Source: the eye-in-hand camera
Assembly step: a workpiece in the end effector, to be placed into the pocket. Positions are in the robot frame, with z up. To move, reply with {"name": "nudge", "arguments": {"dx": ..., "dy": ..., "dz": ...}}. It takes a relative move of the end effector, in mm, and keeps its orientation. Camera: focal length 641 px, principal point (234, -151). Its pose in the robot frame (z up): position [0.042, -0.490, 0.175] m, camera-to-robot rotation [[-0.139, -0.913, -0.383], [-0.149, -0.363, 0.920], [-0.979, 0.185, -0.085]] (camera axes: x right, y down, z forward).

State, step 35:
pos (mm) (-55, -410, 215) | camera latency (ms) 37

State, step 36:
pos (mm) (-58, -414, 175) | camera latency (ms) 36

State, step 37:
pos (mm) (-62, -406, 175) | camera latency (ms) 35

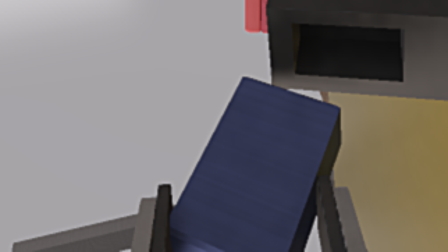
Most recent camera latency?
35 ms

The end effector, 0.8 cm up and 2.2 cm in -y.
{"name": "nudge", "arguments": {"dx": 0, "dy": -22, "dz": 8}}

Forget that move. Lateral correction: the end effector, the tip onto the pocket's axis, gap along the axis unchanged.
{"name": "nudge", "arguments": {"dx": 6, "dy": -4, "dz": -11}}

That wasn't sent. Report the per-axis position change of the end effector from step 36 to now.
(-4, 8, 0)
